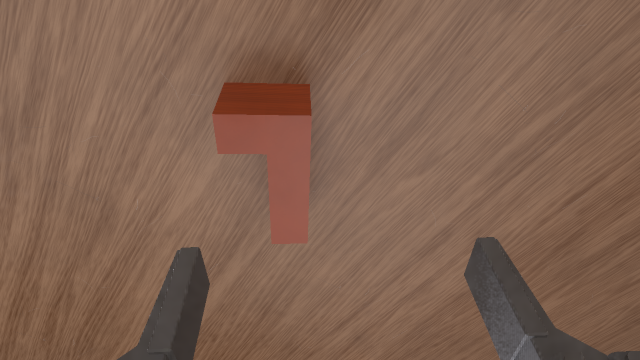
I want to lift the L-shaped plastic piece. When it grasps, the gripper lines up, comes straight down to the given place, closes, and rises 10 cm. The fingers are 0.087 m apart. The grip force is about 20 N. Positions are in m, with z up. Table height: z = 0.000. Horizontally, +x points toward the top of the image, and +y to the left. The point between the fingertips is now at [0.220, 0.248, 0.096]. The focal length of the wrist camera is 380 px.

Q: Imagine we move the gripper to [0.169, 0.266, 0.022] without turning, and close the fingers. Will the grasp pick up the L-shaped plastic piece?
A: Yes.

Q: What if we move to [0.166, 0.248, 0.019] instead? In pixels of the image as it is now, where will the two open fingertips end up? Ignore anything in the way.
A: [248, 223] and [399, 219]
